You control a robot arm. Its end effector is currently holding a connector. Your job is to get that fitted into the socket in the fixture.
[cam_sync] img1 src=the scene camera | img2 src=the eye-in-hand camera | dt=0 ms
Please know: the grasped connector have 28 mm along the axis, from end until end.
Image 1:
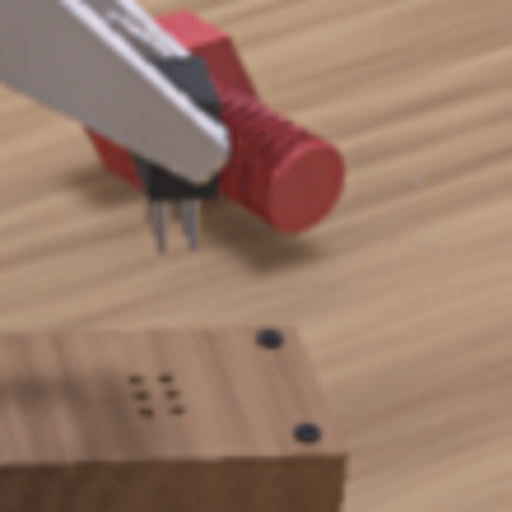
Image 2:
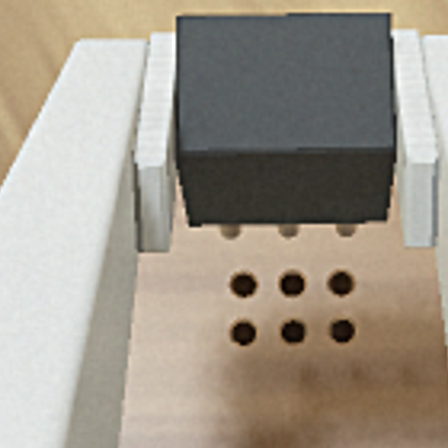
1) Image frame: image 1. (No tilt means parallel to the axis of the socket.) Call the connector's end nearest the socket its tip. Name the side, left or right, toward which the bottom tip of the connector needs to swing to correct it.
left
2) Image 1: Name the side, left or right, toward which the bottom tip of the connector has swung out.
right
